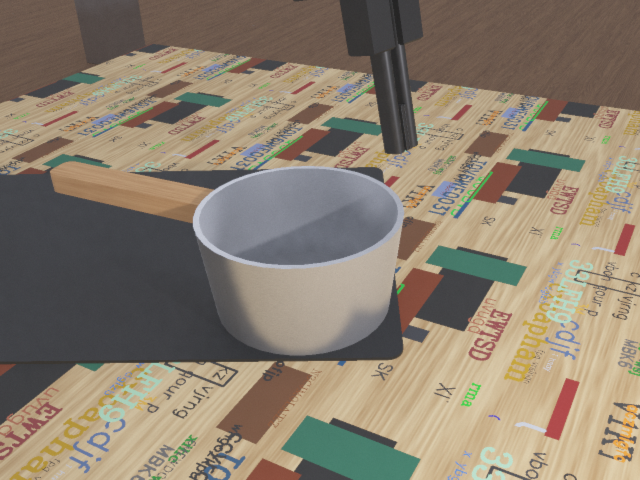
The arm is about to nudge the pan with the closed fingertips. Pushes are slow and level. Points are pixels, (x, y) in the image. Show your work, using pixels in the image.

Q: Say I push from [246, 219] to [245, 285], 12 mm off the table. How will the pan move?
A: Center of mass: [288, 262]
Looking along the push, its line passes 28 mm right of the center of mass.
Pushing on the right turns it counterclockwise.
Answer: It slides, and turns counterclockwise by about 30° (seen from above).
